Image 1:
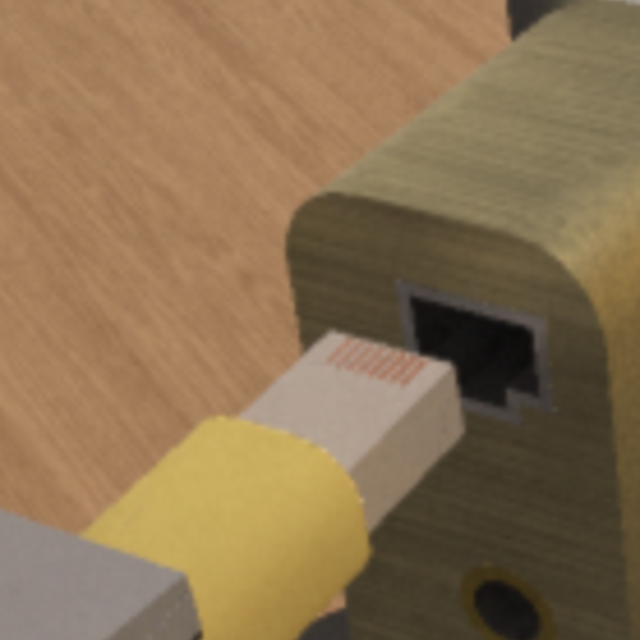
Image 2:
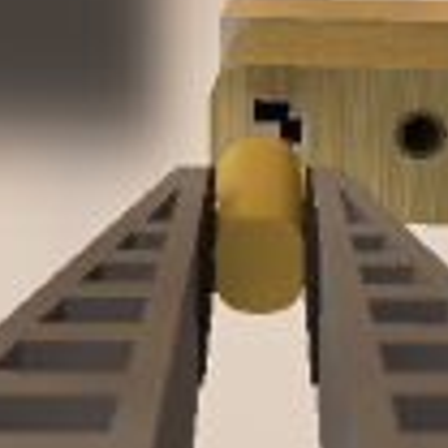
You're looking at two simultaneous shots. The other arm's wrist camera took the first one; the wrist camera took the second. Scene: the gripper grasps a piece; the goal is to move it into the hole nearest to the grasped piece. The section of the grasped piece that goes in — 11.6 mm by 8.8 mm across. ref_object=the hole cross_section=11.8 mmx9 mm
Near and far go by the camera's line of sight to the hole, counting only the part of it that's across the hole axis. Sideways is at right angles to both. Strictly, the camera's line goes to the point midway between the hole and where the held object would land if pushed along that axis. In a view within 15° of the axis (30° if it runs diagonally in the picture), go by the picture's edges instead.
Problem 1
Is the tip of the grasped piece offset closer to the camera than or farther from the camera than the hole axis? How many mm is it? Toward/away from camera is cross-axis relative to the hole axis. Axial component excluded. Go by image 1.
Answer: 0.0 mm
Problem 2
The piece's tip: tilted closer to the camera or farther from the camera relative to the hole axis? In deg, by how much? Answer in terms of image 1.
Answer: Closer, 2°
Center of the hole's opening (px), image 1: (474, 345)
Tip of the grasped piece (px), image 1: (399, 379)
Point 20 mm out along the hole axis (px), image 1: (328, 479)
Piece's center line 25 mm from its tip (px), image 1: (202, 574)
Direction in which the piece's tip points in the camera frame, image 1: [0.49, -0.55, 0.68]
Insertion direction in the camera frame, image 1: [0.49, -0.51, 0.71]
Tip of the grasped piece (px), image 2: (261, 152)
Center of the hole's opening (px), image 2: (271, 130)
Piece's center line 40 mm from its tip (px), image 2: (259, 240)
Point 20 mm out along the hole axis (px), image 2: (265, 166)
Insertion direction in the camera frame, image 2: [0.03, -0.33, 0.94]
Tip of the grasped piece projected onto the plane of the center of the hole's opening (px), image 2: (263, 138)
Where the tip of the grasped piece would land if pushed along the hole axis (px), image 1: (457, 327)
